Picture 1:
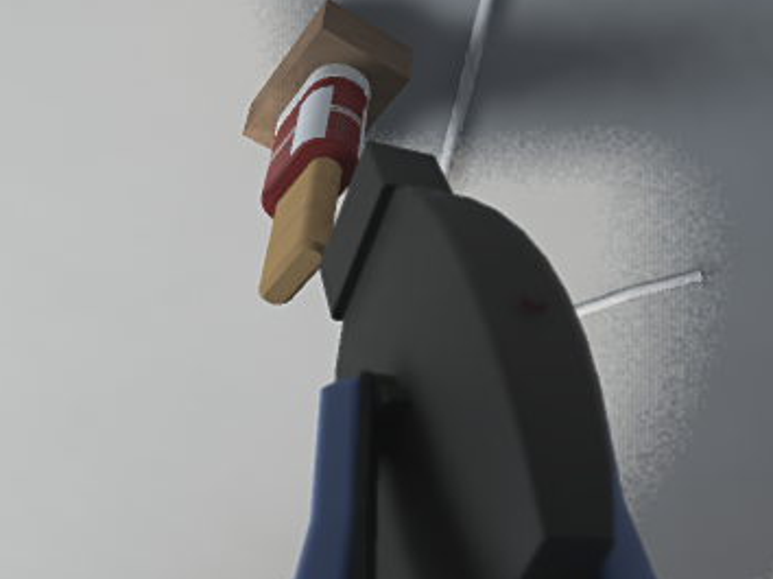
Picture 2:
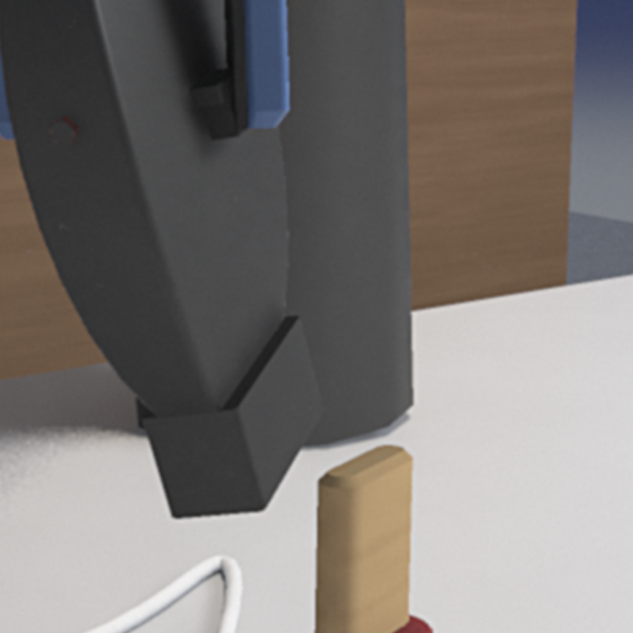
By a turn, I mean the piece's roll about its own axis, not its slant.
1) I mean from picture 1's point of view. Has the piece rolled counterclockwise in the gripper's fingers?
no

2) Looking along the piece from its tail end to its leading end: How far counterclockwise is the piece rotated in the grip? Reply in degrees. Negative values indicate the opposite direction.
-25.1
